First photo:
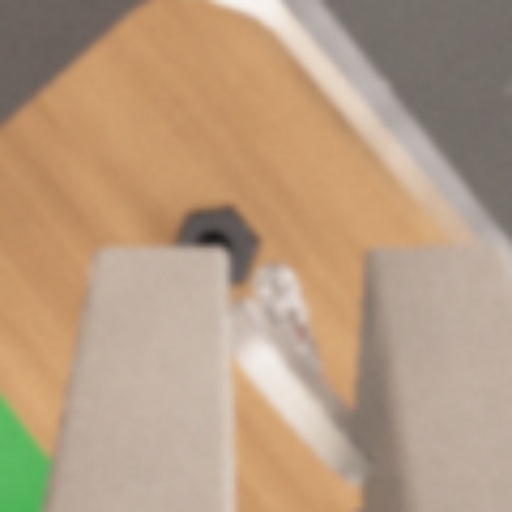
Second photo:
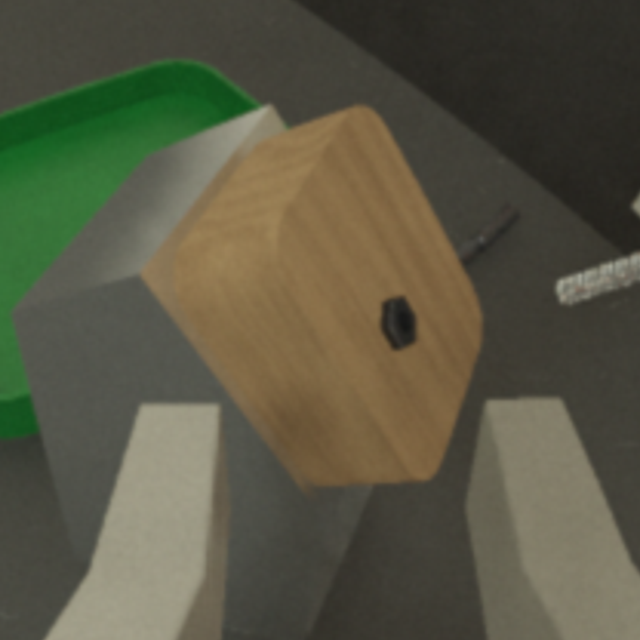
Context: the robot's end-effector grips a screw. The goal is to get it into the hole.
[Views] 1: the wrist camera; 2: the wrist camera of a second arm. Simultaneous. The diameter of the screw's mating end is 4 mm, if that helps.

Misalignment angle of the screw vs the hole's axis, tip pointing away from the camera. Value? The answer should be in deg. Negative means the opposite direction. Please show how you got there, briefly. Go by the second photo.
If it were straight, the screw would be seen about 71° from end-on
It's seen about 60° from end-on
Its tail end leans 71 - 60 = 11° towards the camera, so its tip points away from the camera
Final answer: 11
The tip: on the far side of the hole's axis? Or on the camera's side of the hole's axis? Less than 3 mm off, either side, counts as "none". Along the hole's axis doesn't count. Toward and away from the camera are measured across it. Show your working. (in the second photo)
The second photo: tip at [562, 292], hole at [404, 321]
The first photo: tip at [275, 283], hole at [213, 249]
Let g be the gap along the axis, d the offset away from the second photo's camera, and s the offset downward in the second photo
s ≈ 0.0 mm
In the second photo it looks 25.7 mm out along the axis: 0.87 g + 0.49 d = 25.7
In the first photo it looks -3.8 mm out along the axis: 0.22 g + 0.9 d - 0.39 s = -3.8
Solving: g = 37.0 mm, d = -13.3 mm
Final answer: camera's side
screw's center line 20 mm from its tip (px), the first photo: [288, 339]
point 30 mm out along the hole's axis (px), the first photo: [153, 277]
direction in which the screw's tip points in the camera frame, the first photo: [0.08, -0.11, 0.99]
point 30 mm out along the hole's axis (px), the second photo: [549, 295]
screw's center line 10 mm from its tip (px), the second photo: [615, 275]
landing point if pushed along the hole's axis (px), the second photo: [369, 328]
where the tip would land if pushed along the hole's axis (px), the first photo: [324, 246]
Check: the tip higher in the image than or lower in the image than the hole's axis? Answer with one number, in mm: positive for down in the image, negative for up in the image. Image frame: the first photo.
-0.7
